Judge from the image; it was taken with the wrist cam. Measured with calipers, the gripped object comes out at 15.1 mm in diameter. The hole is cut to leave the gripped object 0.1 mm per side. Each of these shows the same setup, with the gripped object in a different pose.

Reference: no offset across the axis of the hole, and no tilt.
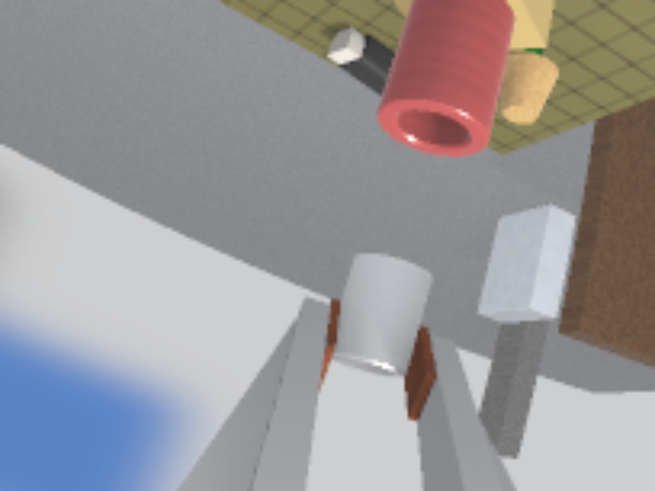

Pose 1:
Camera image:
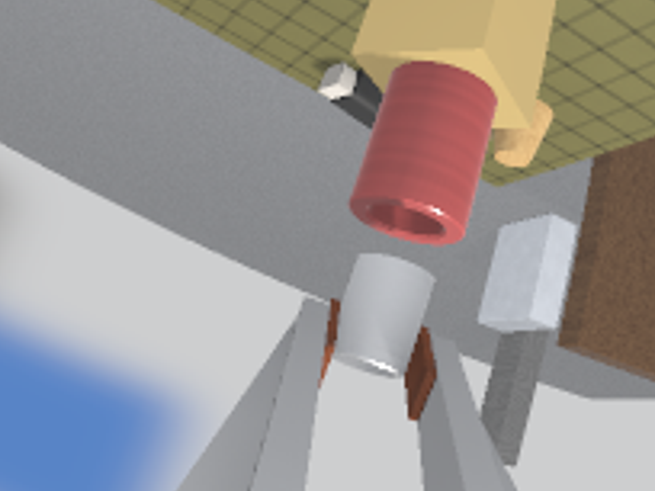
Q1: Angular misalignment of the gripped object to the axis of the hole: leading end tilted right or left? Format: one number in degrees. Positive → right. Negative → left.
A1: +2
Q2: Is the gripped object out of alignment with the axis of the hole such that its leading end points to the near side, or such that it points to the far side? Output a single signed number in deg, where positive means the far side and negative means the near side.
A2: 0
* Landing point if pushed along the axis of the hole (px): (410, 220)

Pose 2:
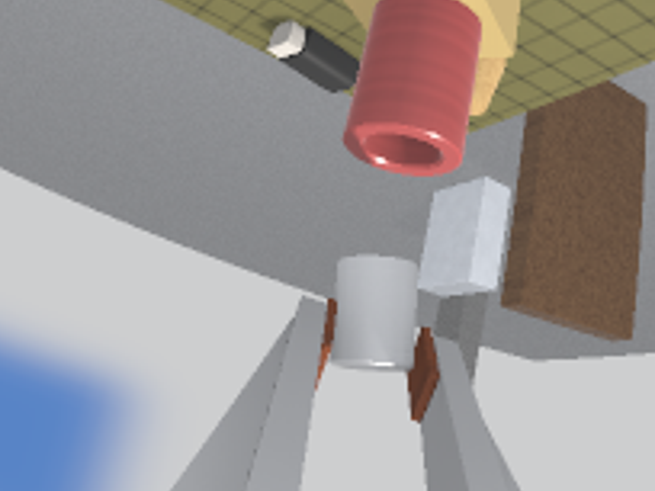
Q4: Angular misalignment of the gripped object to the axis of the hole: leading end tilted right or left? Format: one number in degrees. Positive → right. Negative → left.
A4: -8
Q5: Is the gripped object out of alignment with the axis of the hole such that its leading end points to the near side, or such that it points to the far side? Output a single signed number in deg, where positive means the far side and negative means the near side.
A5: -1
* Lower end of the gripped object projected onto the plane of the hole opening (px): (399, 160)

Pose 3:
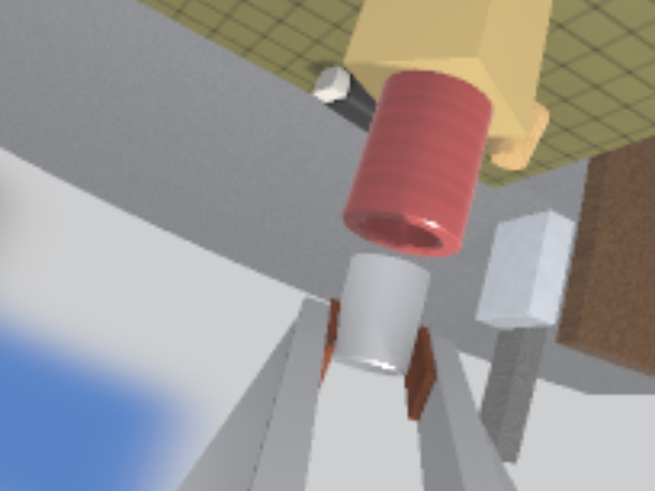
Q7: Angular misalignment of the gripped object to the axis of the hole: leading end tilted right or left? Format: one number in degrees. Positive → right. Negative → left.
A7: -2
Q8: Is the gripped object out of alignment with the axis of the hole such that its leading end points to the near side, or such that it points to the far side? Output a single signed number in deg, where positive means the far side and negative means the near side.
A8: 0
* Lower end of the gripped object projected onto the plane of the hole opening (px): (400, 234)

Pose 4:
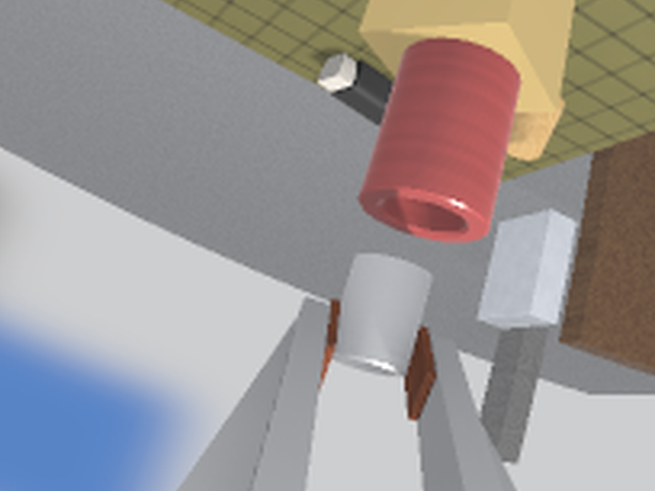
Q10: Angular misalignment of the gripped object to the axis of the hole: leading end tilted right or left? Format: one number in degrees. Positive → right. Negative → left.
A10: 0
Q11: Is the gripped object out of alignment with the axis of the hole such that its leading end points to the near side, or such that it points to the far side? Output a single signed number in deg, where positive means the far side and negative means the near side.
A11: 0
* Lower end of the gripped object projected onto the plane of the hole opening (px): (402, 236)

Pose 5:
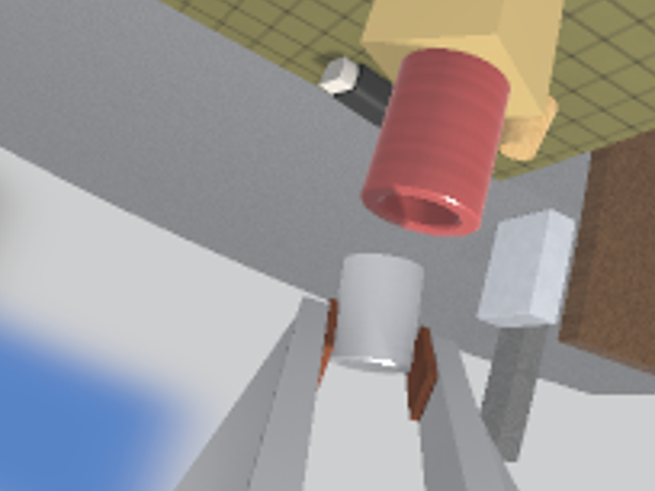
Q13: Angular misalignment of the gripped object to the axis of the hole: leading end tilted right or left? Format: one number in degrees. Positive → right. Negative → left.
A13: -7
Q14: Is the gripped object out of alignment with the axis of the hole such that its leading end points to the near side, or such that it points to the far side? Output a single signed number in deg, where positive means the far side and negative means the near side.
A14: +1
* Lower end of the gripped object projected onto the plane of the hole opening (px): (399, 212)

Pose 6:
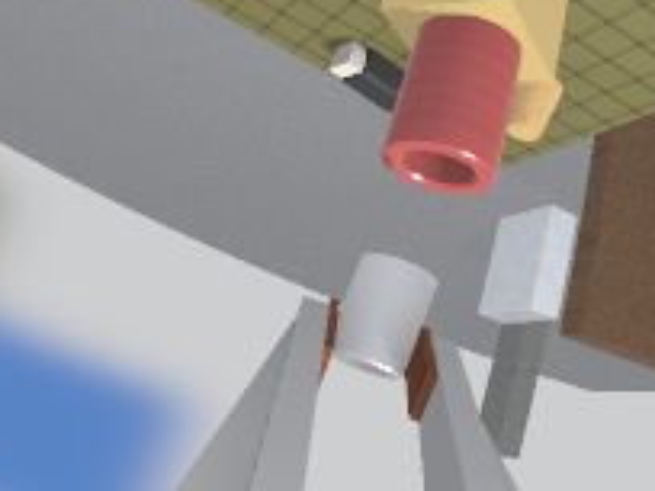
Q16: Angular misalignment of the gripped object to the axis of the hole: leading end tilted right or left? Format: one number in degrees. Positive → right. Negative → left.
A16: +5
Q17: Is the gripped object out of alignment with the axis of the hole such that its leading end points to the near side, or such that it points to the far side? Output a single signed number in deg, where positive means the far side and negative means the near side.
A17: +1
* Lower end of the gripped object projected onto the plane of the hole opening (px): (428, 167)

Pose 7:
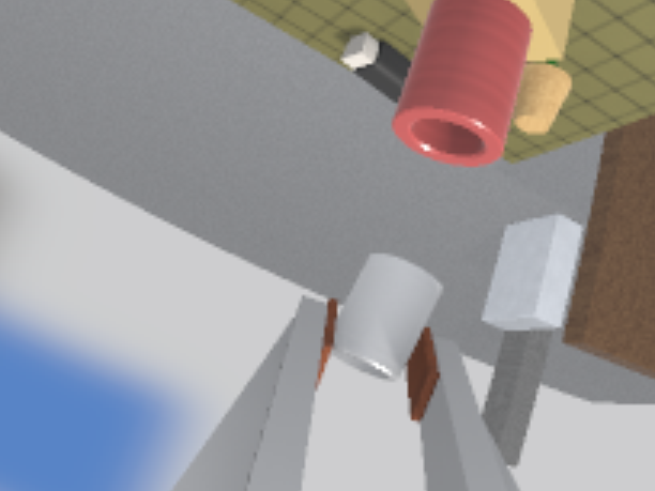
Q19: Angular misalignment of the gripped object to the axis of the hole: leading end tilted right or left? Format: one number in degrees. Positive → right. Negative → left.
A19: +8
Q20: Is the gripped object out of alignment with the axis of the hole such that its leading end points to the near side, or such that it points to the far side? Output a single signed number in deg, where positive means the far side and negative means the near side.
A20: +1
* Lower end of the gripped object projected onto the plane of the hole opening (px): (446, 140)
